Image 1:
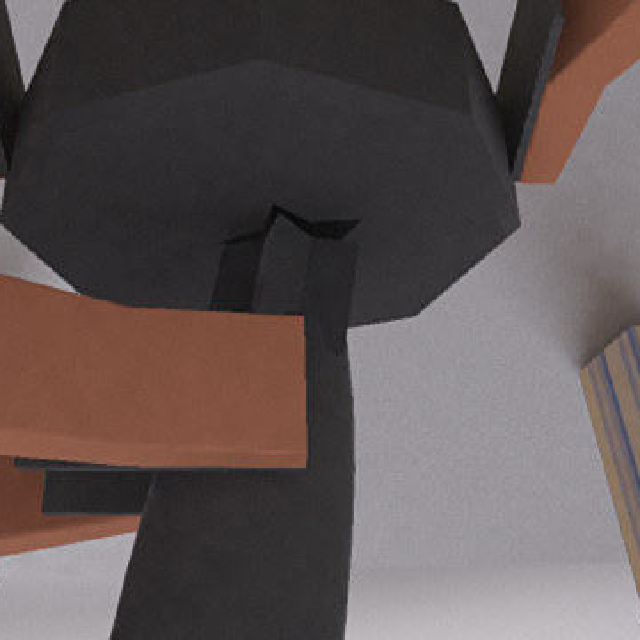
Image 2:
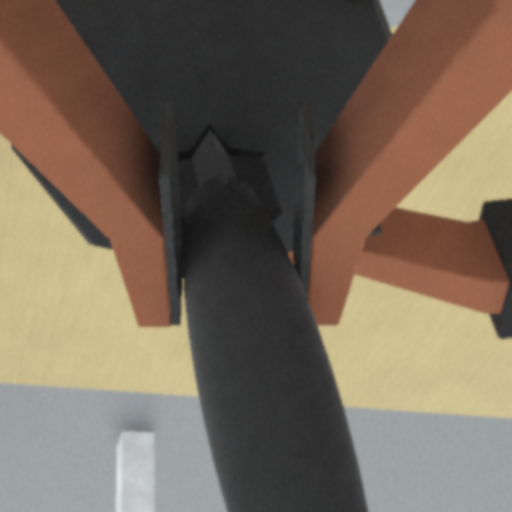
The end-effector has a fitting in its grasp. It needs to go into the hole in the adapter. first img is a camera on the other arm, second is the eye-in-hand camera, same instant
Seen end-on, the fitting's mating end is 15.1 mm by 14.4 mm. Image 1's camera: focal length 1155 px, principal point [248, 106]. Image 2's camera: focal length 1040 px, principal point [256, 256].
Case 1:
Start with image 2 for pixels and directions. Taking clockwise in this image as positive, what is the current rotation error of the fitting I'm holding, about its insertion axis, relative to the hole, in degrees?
+3°
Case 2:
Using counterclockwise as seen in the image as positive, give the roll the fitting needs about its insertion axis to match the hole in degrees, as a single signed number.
3
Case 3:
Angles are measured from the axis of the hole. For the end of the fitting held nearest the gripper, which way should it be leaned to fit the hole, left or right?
left
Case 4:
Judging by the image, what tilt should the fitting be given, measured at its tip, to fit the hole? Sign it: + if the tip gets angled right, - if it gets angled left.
6°
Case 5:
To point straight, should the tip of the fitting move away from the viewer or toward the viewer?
toward
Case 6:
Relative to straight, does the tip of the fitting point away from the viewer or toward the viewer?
away
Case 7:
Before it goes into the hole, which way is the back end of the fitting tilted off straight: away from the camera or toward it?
The back end is tilted 9° toward the camera.
